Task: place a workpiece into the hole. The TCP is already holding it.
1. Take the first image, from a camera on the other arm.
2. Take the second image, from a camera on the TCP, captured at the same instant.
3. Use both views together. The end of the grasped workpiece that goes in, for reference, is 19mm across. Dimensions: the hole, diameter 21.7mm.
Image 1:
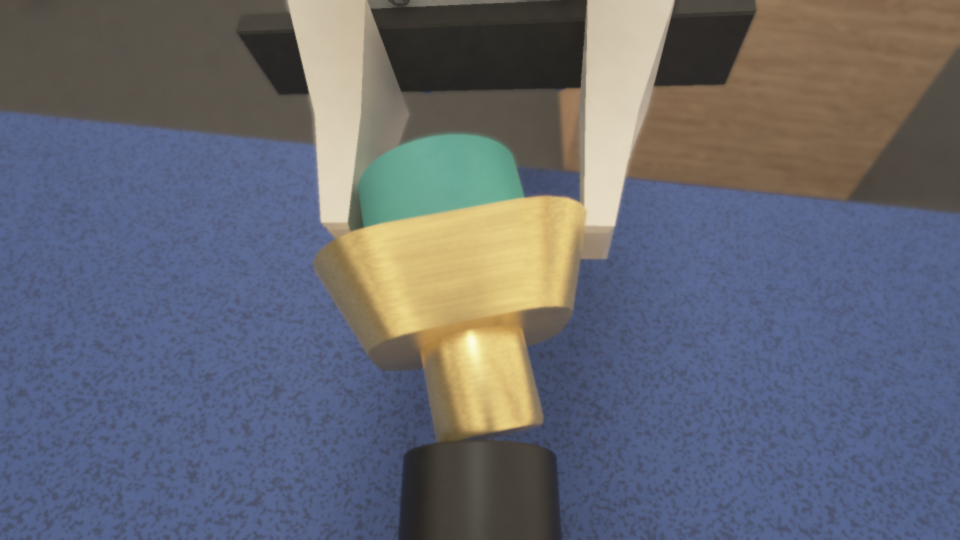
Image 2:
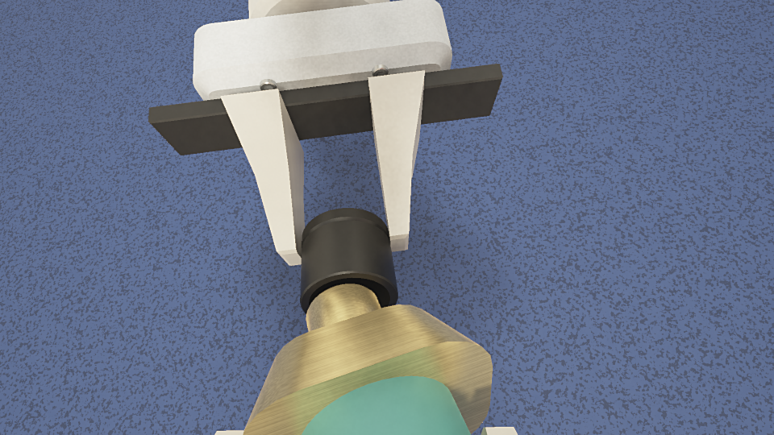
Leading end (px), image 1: (491, 435)
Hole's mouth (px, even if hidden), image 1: (479, 456)
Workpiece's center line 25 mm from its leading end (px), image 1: (463, 300)
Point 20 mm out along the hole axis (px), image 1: (479, 347)
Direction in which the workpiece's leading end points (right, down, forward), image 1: [0.21, 0.92, -0.34]
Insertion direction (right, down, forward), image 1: [0.00, 0.87, -0.49]
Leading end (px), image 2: (342, 309)
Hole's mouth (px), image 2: (349, 302)
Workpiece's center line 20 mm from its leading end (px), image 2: (362, 374)
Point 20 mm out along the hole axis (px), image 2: (354, 374)
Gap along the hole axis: 3.1 mm
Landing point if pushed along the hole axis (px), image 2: (341, 299)
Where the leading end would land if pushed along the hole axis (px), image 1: (491, 454)
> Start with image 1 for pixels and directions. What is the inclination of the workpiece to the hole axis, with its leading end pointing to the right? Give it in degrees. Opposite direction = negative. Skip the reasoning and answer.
12
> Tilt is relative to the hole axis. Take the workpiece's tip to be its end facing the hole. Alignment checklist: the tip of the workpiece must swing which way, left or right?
left
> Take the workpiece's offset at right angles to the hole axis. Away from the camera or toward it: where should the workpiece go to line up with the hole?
Away from it
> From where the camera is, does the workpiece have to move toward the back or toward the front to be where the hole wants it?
back
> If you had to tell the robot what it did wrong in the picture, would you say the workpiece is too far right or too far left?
I'd say it's too far right.
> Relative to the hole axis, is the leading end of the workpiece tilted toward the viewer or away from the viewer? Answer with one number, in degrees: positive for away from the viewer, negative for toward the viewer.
9
